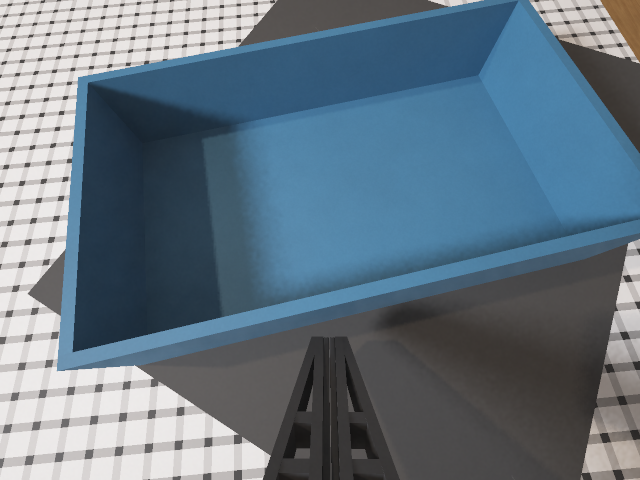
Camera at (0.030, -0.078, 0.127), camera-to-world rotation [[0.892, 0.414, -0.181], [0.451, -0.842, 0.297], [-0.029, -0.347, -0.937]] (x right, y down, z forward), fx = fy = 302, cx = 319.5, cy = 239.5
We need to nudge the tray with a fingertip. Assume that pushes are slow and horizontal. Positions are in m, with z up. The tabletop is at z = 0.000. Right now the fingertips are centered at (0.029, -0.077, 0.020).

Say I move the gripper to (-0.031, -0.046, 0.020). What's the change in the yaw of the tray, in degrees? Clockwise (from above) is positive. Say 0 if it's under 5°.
28

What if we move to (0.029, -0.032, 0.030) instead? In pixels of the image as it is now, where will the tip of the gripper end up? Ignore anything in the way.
(386, 224)
